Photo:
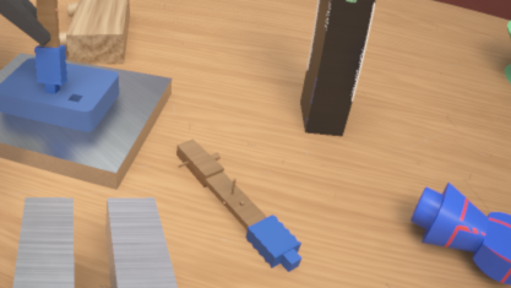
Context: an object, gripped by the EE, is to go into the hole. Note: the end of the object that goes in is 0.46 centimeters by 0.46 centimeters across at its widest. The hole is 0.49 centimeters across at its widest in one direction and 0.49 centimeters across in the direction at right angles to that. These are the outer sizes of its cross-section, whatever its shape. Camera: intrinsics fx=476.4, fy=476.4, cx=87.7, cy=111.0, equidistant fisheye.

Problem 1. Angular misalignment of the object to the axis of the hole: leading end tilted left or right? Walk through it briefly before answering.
Leading end at (53, 91)
30 mm back along its center line: (48, 22)
If it were straight, that would be at (44, 26)
The difference has a component of 3.9 px right
At about 2.54 px/mm, that's 3.9 / 2.54 = 1.5 mm
Its tail end leans asin(1.5 / 30) = 3° that way, so its leading end points left
Answer: left
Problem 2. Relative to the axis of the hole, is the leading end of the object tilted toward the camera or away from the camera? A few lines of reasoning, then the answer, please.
If it were straight, the object would be seen about 58° from end-on
It's seen about 68° from end-on
Its tail end leans 68 - 58 = 10° away from the camera, so its leading end points toward the camera
Answer: toward
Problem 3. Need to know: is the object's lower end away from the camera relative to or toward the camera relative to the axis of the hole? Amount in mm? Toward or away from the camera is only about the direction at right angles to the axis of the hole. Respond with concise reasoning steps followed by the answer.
Leading end at (53, 91), hole at (75, 97)
Gap along the axis ≈ 0.6 mm
Pushed straight in, it lands at (53, 92)
Its miss has a component of 7.9 px away from the camera
Scale that way ≈ 1.31 px/mm
Offset = 7.9 / 1.31 = 6.0 mm
Answer: 6.0 mm away
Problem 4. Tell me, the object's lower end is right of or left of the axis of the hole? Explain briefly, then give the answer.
Leading end at (53, 91), hole at (75, 97)
Gap along the axis ≈ 0.6 mm
Pushed straight in, it lands at (53, 92)
Its miss has a component of 21.4 px left
Scale that way ≈ 2.4 px/mm
Offset = 21.4 / 2.4 = 8.9 mm
Answer: left
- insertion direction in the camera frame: [0.07, 0.81, 0.58]
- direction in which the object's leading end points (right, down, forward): [0.04, 0.91, 0.42]
